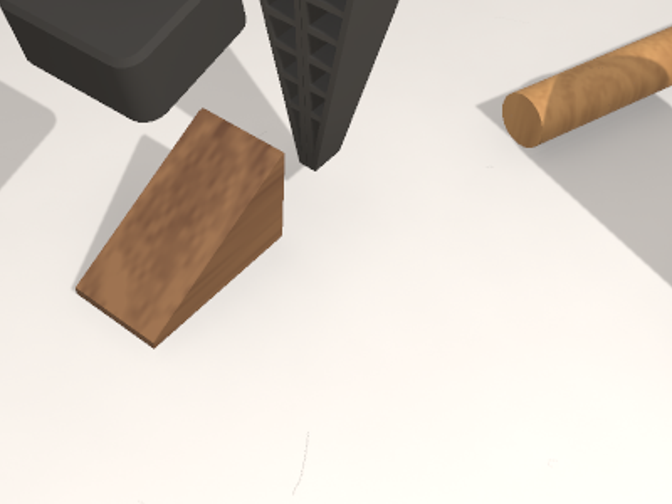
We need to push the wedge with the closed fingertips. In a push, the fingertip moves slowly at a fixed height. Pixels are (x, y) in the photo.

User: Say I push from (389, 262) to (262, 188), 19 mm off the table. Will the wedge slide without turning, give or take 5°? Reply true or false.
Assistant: false
